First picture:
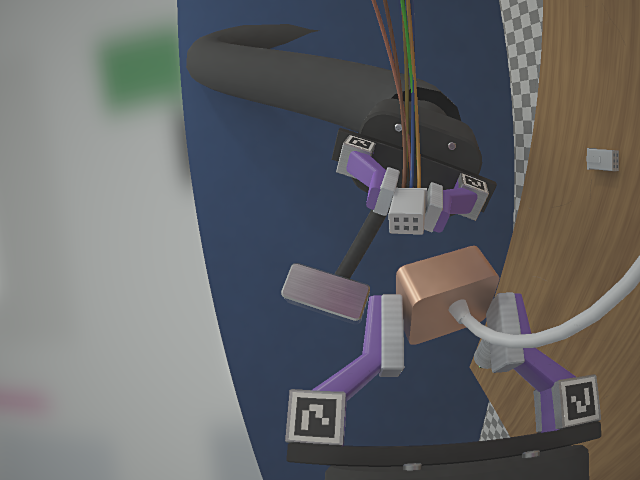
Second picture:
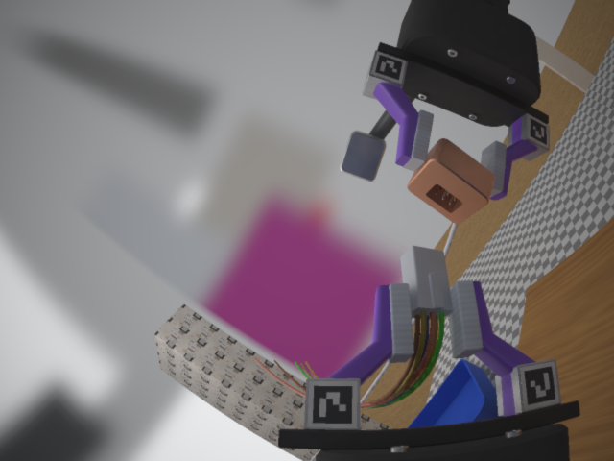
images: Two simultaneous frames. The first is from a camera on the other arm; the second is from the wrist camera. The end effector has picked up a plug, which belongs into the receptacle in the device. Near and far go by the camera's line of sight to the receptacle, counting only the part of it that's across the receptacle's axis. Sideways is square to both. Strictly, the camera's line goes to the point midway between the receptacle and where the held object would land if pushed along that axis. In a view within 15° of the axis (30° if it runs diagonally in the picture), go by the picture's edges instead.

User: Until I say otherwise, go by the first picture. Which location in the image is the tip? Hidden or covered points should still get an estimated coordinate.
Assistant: [406, 223]
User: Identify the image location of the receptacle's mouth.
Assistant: [438, 274]
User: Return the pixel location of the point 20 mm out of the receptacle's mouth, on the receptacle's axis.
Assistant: [418, 239]
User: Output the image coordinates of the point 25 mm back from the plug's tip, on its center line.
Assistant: [410, 198]
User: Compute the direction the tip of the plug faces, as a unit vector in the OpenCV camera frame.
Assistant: [-0.29, 0.54, -0.79]
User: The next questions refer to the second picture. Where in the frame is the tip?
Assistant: [422, 254]
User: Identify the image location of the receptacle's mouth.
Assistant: [444, 199]
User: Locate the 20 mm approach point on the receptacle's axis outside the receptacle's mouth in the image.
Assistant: [430, 231]
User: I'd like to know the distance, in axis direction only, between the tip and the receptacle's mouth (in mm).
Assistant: 33.6 mm
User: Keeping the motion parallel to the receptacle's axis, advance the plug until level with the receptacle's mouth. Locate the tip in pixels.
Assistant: [446, 197]
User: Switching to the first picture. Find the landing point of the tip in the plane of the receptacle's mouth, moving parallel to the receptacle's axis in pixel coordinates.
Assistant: [438, 277]
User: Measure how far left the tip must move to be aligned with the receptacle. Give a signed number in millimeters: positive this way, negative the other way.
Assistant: -0.9
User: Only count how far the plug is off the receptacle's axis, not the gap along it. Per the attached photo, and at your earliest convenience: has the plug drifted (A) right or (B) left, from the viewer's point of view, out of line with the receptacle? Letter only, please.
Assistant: B
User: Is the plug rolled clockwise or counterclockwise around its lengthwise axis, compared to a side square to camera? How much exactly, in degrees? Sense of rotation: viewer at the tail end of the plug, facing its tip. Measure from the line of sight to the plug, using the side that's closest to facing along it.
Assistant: clockwise, 10 degrees
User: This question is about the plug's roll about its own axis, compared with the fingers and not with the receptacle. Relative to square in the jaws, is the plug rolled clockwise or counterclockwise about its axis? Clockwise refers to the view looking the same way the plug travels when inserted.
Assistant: clockwise
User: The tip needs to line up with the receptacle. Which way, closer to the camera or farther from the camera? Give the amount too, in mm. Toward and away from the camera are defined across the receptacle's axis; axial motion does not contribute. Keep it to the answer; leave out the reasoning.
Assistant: closer, 2.1 mm
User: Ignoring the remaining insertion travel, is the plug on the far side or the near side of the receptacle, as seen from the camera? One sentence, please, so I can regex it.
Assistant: It is on the far side.
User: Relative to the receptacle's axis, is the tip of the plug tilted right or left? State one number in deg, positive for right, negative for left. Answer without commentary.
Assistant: -20
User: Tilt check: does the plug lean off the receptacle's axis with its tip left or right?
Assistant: left
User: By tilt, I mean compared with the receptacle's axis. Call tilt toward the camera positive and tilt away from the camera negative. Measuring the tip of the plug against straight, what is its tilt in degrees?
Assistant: +22°
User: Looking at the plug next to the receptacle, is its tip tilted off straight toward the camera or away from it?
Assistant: Its tip is tilted off toward the camera.
